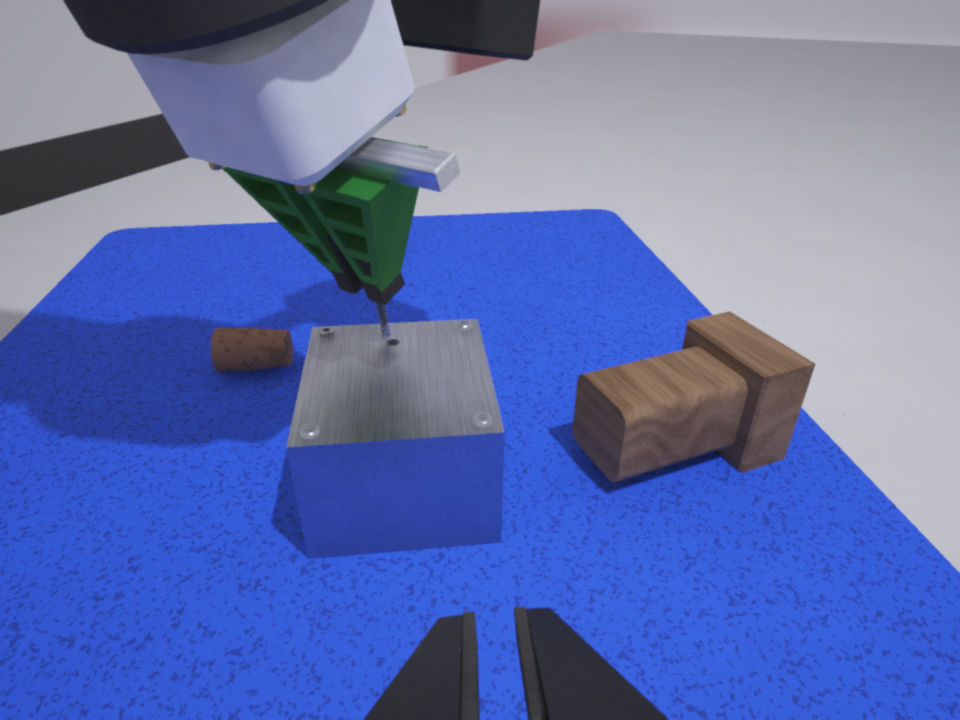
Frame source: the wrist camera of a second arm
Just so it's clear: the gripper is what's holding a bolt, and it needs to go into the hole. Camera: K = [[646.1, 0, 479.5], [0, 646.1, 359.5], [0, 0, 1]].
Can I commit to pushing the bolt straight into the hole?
No. Swing the bolt's upper end 6.3° right and 6.0° toward the camera, pivoting on its leading end. Move the bolt 1.9 mm right and 1.8 mm toward the camera. Then push it straight in.
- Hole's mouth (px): (393, 342)
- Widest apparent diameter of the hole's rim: 13 px
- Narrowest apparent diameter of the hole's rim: 7 px
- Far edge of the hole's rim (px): (392, 339)
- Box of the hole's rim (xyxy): [386, 339, 399, 345]
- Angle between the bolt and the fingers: 21.7°
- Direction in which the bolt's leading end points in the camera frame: [0.12, 0.89, 0.45]
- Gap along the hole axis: 1.4 mm
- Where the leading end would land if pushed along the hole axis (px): (387, 340)
